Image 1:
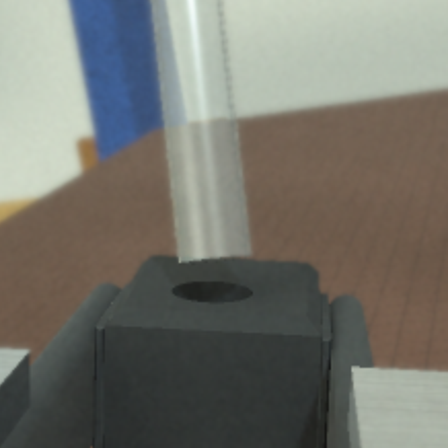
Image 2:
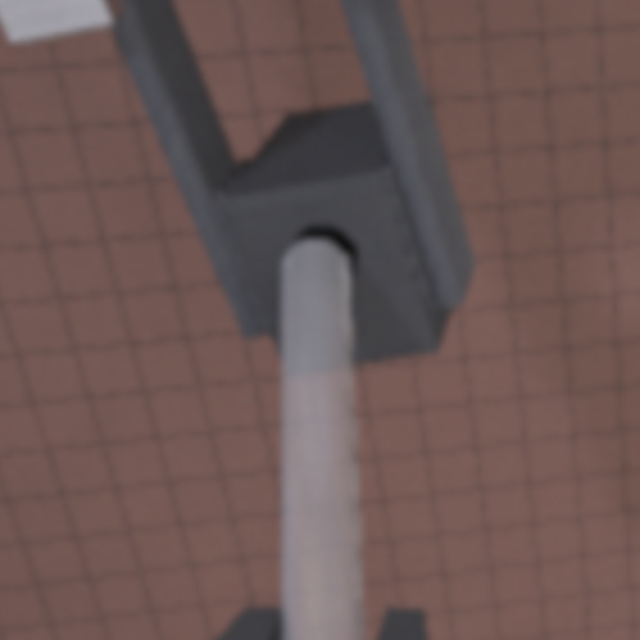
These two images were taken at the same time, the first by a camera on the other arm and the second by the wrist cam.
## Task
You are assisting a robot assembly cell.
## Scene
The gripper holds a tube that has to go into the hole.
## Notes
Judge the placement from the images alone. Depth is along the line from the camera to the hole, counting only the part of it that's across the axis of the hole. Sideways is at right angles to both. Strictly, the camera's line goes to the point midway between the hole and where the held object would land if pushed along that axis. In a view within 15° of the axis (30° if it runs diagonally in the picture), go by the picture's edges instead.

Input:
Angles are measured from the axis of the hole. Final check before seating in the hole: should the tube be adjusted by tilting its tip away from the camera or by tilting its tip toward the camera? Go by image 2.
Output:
It should be adjusted by tilting its tip 5° away from the camera.
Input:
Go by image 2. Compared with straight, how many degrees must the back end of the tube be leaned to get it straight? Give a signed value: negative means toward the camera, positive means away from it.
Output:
-5°
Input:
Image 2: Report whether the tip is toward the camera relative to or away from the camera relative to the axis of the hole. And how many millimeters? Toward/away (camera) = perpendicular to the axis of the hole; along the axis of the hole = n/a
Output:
0.0 mm
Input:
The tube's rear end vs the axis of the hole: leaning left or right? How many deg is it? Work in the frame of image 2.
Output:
right, 18°
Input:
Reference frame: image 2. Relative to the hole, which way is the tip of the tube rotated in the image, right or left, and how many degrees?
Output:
Left, 18 degrees
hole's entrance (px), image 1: [212, 291]
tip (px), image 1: [215, 259]
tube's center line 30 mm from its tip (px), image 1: [190, 33]
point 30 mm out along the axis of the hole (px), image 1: [219, 59]
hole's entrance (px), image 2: [325, 255]
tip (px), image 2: [316, 265]
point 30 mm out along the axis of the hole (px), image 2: [274, 345]
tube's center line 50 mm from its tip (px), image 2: [321, 507]
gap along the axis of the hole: 4.4 mm
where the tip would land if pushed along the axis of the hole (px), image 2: [323, 253]
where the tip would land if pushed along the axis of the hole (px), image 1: [214, 292]
